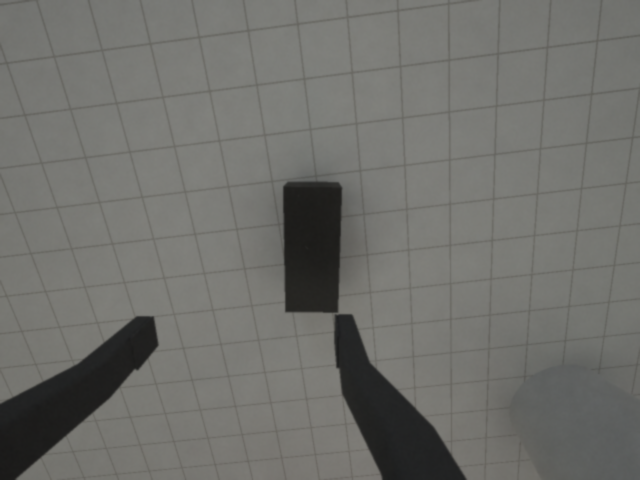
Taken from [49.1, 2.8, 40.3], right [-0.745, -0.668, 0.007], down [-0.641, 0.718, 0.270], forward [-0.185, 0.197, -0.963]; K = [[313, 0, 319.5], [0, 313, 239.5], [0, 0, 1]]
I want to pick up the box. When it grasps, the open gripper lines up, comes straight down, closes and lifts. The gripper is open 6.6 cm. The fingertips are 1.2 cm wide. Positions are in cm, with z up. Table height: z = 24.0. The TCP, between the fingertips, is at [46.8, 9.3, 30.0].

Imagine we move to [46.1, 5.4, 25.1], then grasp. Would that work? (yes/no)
yes

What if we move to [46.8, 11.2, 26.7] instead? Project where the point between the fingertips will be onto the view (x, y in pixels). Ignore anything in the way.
[237, 317]

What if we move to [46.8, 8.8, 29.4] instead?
[258, 311]

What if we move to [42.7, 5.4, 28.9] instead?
[393, 310]

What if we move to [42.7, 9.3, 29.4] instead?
[326, 380]
